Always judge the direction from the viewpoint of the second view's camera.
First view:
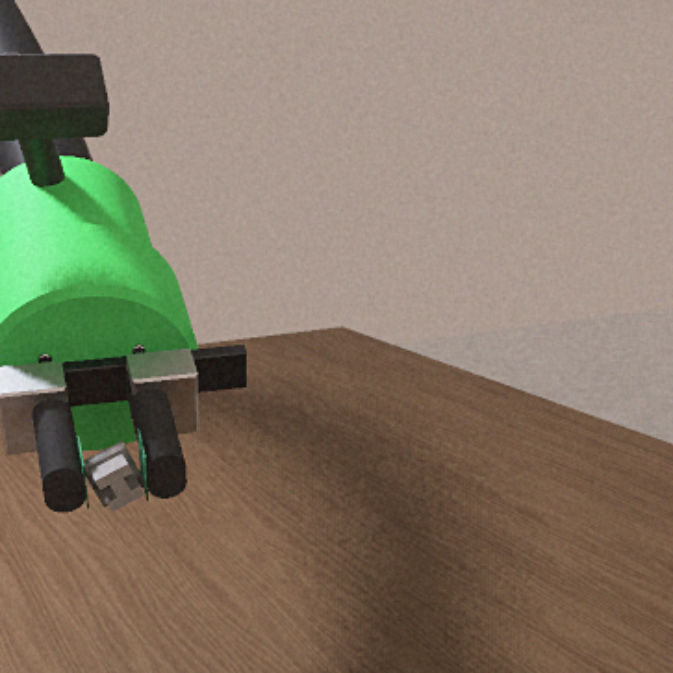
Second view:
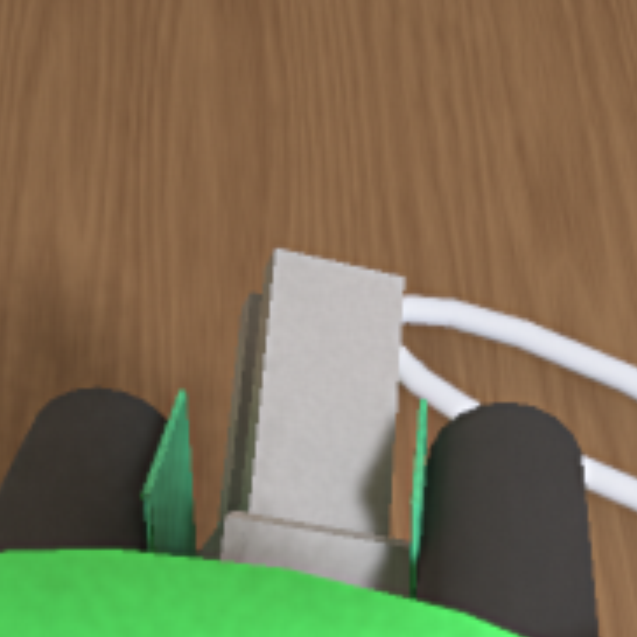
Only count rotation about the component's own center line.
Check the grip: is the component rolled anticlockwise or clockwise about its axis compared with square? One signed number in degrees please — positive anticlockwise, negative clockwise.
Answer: -21

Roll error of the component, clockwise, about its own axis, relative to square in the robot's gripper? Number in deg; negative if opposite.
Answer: 21
